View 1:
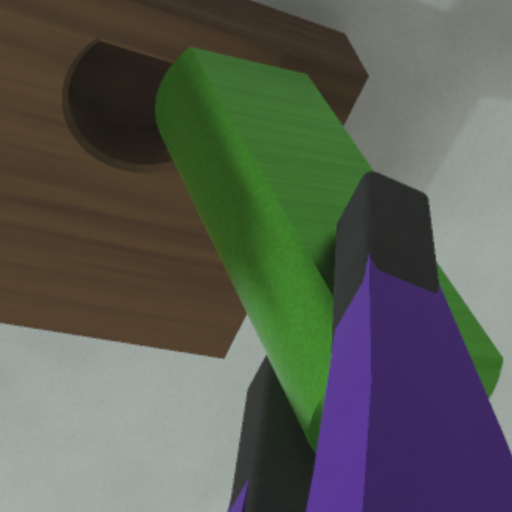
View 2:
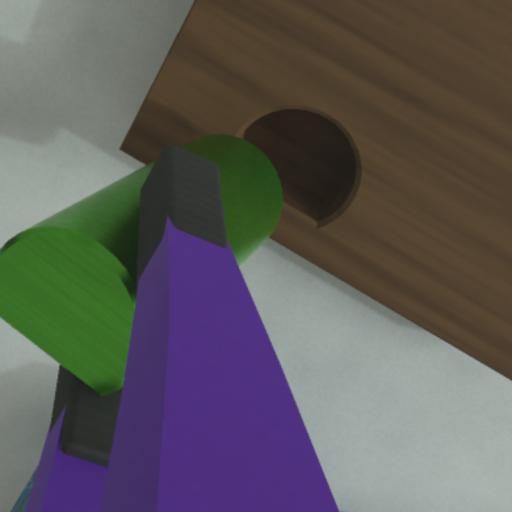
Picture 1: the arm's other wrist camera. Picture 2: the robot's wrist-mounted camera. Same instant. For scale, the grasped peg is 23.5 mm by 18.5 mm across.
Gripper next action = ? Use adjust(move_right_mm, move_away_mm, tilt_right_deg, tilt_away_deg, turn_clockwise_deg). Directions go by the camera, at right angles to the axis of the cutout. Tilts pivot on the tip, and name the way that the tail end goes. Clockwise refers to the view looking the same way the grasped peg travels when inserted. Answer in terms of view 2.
adjust(10.1, -6.9, 10, 2, 0)
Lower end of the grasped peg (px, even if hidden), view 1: (231, 97)
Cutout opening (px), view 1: (149, 102)
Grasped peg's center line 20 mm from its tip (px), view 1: (279, 179)
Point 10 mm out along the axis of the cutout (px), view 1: (156, 136)
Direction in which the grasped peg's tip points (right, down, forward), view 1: [-0.40, -0.68, 0.62]
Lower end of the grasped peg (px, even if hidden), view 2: (223, 194)
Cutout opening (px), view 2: (292, 170)
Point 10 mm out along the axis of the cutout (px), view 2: (285, 189)
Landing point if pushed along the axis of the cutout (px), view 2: (231, 180)
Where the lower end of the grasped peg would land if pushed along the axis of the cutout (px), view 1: (223, 73)
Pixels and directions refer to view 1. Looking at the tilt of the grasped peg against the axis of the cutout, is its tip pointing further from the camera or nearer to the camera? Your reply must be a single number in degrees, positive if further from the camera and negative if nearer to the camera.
-7
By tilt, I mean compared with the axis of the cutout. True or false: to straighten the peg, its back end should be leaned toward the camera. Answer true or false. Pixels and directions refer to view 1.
true
